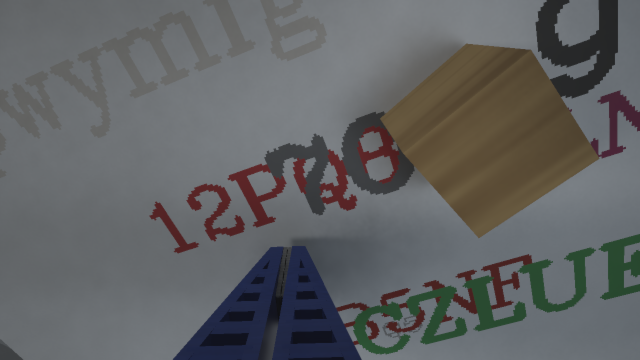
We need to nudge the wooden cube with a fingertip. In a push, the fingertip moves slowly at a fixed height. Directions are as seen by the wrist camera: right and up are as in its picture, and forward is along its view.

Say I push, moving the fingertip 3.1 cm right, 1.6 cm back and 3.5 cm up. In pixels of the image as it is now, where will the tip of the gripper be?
(408, 133)

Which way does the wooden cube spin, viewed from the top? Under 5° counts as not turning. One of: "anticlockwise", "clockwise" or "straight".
clockwise

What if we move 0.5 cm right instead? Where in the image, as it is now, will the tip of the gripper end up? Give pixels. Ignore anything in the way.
(304, 259)
